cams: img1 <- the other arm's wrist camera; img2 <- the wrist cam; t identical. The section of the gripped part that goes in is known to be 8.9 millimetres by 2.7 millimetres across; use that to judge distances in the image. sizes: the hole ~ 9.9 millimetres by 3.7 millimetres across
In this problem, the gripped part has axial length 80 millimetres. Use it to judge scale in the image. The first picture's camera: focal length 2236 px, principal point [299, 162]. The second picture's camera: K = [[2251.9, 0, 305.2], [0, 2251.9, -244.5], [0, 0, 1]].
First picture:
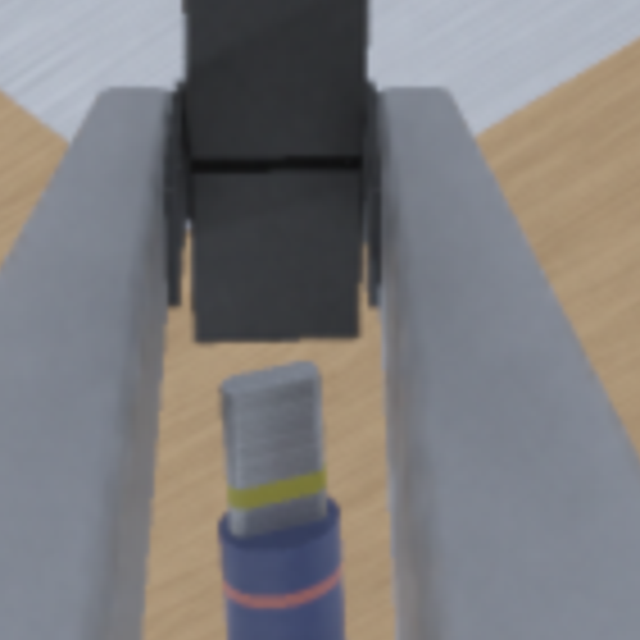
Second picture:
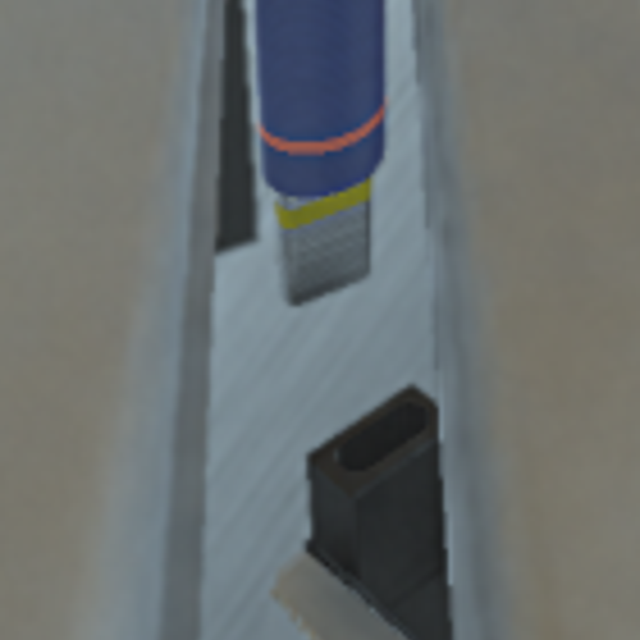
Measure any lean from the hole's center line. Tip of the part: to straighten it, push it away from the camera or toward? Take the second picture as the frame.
Toward
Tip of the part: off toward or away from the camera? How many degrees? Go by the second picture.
Away, 5.5°
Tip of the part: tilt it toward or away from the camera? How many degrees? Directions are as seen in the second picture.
Toward, 5.5°
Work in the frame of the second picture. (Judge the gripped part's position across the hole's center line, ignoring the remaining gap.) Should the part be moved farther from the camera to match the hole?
No
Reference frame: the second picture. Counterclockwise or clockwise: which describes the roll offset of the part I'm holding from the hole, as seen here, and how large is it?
Clockwise, 14.0°.
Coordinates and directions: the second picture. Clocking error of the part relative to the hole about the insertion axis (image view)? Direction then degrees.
CW 14.0 deg
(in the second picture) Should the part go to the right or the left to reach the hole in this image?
The right
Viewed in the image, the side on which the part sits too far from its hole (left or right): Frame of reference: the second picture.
Left
